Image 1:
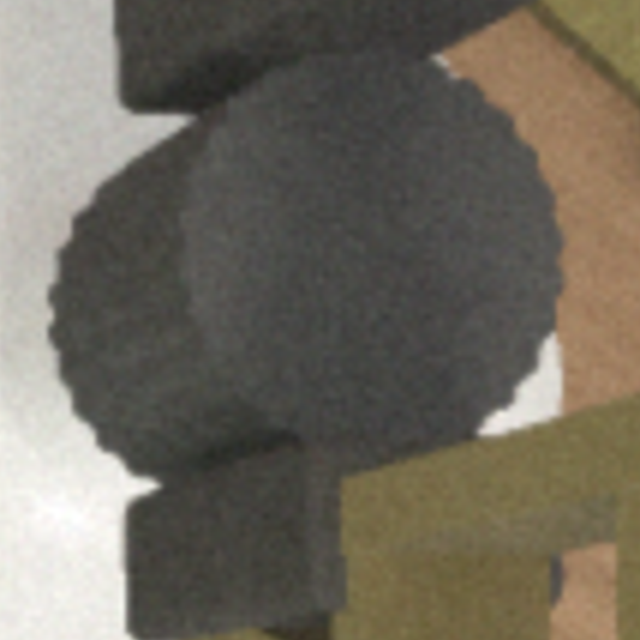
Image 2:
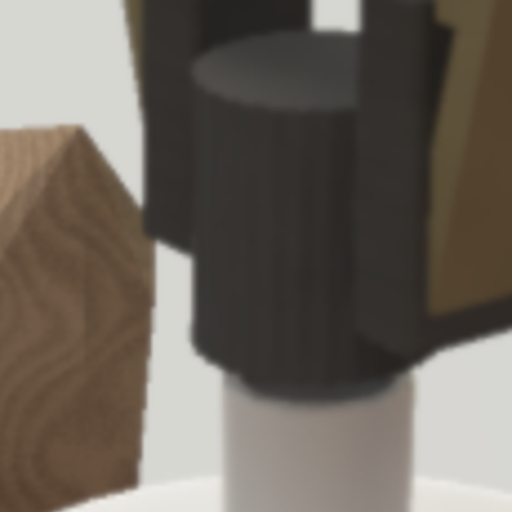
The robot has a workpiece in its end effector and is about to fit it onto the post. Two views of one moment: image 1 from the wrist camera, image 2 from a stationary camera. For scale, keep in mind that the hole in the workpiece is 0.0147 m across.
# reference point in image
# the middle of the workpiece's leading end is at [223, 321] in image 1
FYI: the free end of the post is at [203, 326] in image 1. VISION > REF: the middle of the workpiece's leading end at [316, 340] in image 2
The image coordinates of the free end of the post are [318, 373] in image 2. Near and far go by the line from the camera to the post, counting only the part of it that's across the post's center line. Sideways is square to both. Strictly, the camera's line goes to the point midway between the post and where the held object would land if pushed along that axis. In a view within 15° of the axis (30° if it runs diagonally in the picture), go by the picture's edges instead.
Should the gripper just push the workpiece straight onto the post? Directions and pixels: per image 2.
Yes. It's lined up and straight, so push it straight on.

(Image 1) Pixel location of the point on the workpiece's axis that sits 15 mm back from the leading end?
[326, 275]

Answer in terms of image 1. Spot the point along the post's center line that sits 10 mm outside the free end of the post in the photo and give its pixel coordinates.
[268, 297]

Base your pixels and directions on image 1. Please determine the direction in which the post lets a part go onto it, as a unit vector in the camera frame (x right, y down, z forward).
[-0.29, 0.02, 0.96]

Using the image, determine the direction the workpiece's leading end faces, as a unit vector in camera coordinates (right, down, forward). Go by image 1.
[-0.29, 0.02, 0.96]

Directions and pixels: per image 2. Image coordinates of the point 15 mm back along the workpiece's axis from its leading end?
[318, 150]

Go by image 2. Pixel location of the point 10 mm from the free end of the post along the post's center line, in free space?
[320, 248]

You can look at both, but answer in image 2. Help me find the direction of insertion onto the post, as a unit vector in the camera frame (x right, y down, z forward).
[0.08, 0.90, 0.43]

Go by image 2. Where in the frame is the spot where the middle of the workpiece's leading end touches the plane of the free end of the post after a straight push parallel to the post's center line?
[315, 373]

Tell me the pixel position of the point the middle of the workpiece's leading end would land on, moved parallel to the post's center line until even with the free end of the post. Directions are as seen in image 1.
[206, 329]
